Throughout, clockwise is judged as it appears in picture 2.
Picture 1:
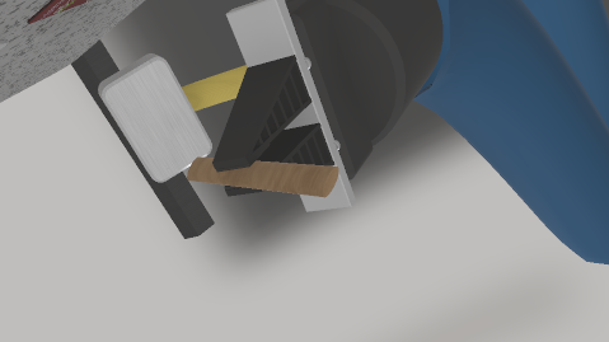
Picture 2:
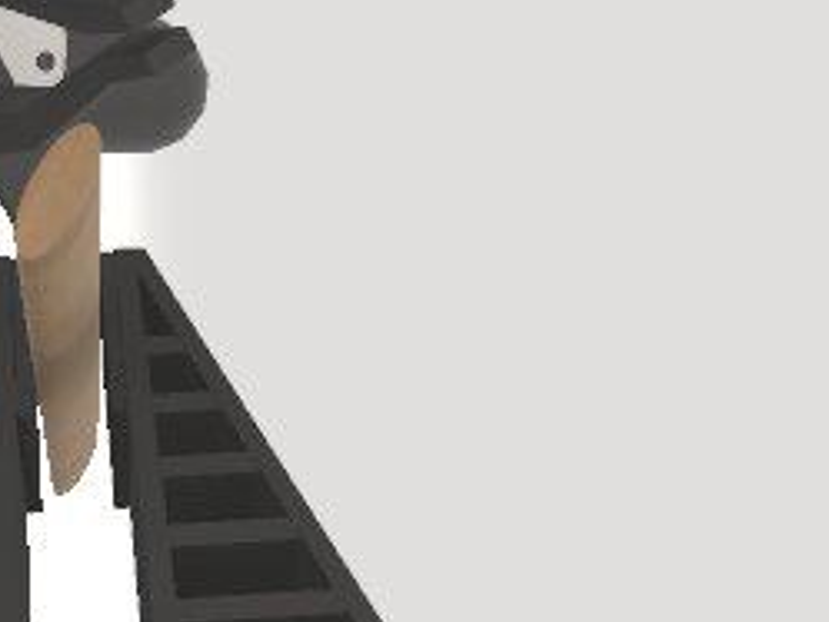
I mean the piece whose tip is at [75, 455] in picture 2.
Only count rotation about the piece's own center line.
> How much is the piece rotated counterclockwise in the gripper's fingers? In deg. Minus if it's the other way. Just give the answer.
-29
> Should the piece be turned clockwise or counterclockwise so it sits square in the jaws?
counterclockwise
